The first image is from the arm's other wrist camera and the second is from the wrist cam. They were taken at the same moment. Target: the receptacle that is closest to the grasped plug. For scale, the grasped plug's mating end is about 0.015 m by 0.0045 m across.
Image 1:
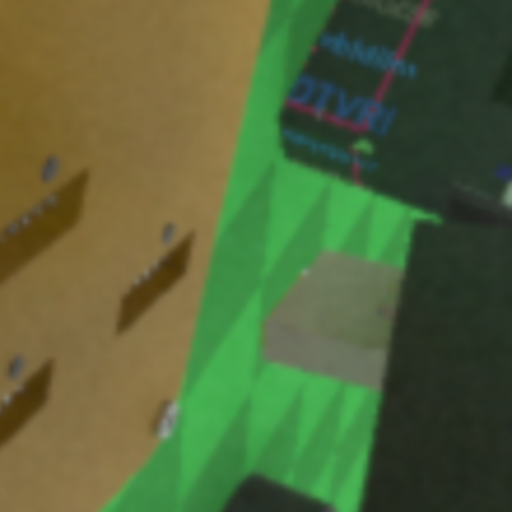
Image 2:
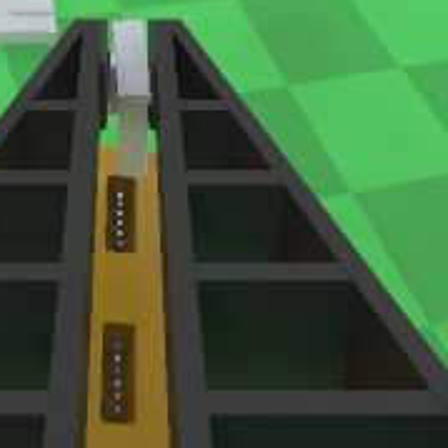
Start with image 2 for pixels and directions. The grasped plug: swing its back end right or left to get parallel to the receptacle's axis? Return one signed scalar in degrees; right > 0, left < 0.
8

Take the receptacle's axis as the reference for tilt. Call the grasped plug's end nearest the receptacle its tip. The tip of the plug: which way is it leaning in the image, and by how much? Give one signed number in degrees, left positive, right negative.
-8°

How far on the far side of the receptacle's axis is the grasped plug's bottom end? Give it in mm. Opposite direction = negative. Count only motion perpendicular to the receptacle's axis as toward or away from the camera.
5.7

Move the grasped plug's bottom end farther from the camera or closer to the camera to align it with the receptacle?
closer

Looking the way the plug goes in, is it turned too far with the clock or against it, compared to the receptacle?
Against it

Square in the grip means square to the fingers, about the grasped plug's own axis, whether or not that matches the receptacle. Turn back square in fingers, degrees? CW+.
+4°

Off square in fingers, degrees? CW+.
-4°
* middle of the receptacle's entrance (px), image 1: (156, 282)
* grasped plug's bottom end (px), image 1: (292, 302)
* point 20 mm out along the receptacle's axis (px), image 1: (352, 363)
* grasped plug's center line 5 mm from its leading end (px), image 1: (342, 315)
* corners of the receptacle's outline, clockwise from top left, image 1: (123, 292), (196, 227), (186, 273), (113, 341)
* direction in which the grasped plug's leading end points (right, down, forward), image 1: [-0.95, -0.20, 0.24]
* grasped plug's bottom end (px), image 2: (130, 141)
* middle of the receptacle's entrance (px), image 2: (121, 212)
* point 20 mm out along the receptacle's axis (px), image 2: (139, 135)
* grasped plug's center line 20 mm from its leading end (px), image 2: (131, 57)
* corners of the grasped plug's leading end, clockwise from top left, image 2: (115, 109), (140, 108), (147, 176), (120, 178)
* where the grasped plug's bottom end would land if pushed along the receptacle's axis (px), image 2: (121, 185)
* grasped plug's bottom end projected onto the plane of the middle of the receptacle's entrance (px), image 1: (182, 257)

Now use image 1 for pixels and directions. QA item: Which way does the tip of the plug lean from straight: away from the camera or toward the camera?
The tip leans 5° away from the camera.

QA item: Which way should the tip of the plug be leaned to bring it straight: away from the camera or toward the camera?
The tip should be leaned 5° toward the camera.
